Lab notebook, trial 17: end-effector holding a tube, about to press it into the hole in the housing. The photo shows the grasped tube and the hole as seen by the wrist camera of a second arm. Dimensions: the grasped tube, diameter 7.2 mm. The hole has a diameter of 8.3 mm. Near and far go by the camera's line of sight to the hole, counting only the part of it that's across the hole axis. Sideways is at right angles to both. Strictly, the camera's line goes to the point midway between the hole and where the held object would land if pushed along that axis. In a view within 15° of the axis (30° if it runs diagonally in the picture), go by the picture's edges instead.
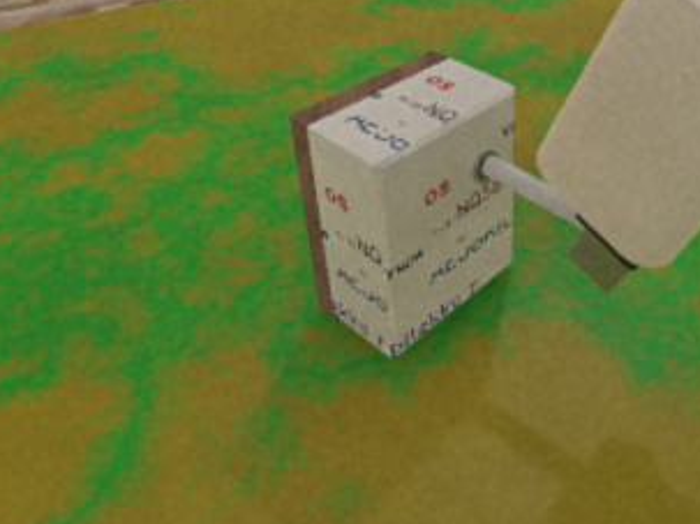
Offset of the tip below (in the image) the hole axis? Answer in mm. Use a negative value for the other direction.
-1

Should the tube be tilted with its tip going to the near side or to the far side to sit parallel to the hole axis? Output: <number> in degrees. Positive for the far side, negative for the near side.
2

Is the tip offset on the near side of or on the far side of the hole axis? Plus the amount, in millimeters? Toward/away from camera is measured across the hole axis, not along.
near side, 1 mm

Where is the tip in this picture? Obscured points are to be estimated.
(489,165)

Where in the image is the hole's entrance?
(487,167)

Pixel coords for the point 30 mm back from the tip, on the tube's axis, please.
(559,203)

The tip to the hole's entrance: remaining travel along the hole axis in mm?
1 mm

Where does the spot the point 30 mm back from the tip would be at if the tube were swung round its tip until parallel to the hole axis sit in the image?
(558,201)

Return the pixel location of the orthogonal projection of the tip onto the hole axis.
(489,168)

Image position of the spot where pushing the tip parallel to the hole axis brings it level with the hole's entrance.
(487,164)

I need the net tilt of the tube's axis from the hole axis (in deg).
2 degrees
